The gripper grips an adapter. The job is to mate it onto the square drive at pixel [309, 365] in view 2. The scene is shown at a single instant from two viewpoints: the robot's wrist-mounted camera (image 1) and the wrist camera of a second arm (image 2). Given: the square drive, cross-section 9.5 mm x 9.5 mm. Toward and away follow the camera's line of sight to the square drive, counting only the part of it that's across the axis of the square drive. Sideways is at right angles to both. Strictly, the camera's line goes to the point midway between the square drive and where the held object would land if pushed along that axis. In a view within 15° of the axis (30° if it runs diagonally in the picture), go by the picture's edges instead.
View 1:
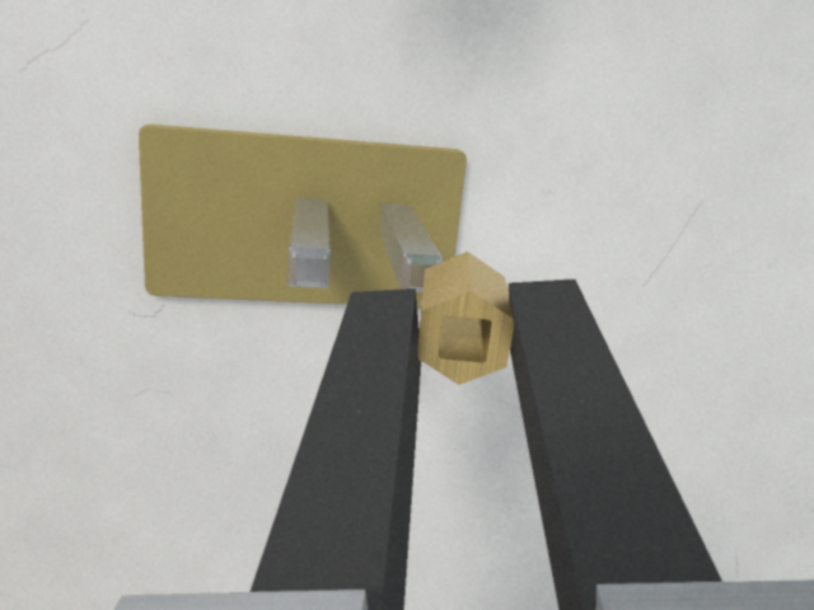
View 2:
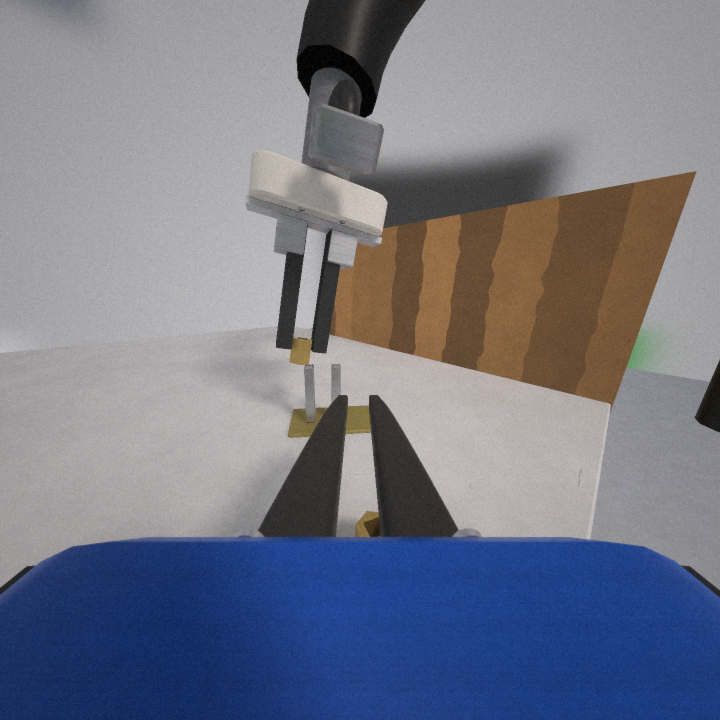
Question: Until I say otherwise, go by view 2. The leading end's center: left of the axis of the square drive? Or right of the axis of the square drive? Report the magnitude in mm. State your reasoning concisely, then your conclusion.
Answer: Leading end at [299, 362], square drive at [309, 365]
Gap along the axis ≈ 2.1 mm
Pushed straight on, it lands at [299, 364]
Its miss has a component of 9.6 px left
Scale that way ≈ 1.03 px/mm
Offset = 9.6 / 1.03 = 9.3 mm
So: 9.3 mm left
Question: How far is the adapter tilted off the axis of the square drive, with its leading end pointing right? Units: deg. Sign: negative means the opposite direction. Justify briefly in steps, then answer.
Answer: Leading end at [299, 362]
20 mm back along its center line: [302, 342]
If it were straight, that would be at [298, 342]
The difference has a component of 3.7 px right
At about 1.06 px/mm, that's 3.7 / 1.06 = 3.5 mm
Its tail end leans asin(3.5 / 20) = 10° that way, so its leading end points left
So: -10
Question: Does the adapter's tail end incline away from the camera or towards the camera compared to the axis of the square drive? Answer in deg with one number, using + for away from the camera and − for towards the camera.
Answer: 4
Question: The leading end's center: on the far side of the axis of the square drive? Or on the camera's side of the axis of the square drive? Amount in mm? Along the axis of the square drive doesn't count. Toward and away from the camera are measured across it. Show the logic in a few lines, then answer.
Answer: View 2: leading end at [299, 362], square drive at [309, 365]
View 1: leading end at [462, 293], square drive at [422, 276]
Let g be the gap along the axis, d the offset away from view 2's camera, and s the offset to the right in view 2
s ≈ -9.3 mm
In view 2 it looks 3.1 mm out along the axis: 0.95 g + 0.3 d + 0.01 s = 3.1
In view 1 it looks 7.8 mm out along the axis: 0.34 g + 0.84 d - 0.42 s = 7.8
Solving: g = 2.2 mm, d = 3.8 mm
So: 3.8 mm to the far side
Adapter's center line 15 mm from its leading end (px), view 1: [463, 320]
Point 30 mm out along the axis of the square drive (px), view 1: [445, 323]
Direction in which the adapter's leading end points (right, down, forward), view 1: [0.05, -0.40, 0.91]
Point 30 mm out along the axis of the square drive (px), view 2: [307, 335]
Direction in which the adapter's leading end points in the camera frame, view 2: [-0.18, 0.96, 0.19]
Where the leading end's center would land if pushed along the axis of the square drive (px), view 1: [460, 290]
